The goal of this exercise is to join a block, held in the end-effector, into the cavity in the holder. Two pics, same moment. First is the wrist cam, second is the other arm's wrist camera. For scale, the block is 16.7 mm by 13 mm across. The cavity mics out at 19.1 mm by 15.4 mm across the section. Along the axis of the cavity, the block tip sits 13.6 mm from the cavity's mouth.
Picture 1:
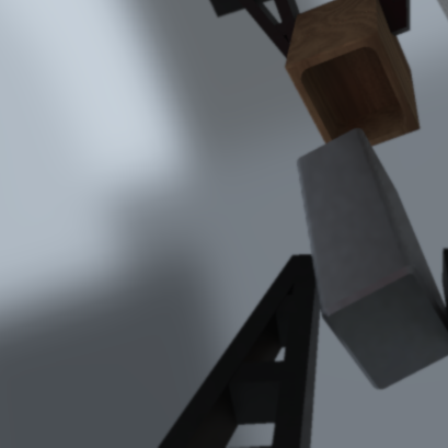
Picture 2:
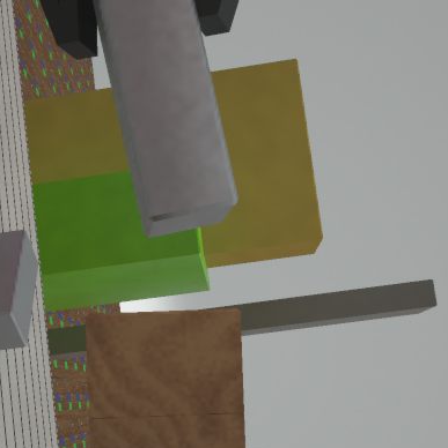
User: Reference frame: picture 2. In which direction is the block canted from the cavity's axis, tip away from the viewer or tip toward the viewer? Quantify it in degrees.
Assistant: 1° away
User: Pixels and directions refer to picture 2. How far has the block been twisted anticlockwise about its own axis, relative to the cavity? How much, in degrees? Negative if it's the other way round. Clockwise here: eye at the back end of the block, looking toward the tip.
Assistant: 3
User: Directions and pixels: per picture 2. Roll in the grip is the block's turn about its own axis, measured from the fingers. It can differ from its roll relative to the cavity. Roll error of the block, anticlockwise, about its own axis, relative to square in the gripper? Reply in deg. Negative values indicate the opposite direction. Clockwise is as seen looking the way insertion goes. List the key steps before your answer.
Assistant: Across its tip, its midline runs from (150, 230) to (227, 214)
Square in the fingers, that would run from (153, 232) to (226, 212)
So it's rolled about 24° anticlockwise
Answer: 24
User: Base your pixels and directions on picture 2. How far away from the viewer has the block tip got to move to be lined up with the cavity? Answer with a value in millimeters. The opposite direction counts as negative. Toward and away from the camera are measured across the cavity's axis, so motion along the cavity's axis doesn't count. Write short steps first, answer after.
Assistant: Picture 2: tip at (189, 222), cavity at (163, 313)
Picture 1: tip at (348, 176), cavity at (354, 100)
Let g be the gap along the axis, d the offset away from picture 2's camera, and s the offset to the right in picture 2
s ≈ 4.2 mm
In picture 2 it looks 13.4 mm out along the axis: 1.0 g - 0.03 d = 13.4
In picture 1 it looks 13.9 mm out along the axis: 0.46 g + 0.82 d + 0.34 s = 13.9
Solving: g = 13.6 mm, d = 7.6 mm
Answer: -7.6
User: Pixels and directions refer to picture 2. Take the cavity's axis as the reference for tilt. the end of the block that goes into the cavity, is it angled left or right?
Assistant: right
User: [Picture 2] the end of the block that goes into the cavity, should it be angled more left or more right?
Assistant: left
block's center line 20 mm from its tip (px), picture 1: (367, 240)
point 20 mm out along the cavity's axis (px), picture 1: (353, 156)
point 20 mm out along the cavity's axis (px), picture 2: (157, 168)
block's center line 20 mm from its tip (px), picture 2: (159, 90)
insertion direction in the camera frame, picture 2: [0.04, 1.00, 0.00]
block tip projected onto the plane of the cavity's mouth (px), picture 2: (192, 313)
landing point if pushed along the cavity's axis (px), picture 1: (349, 138)
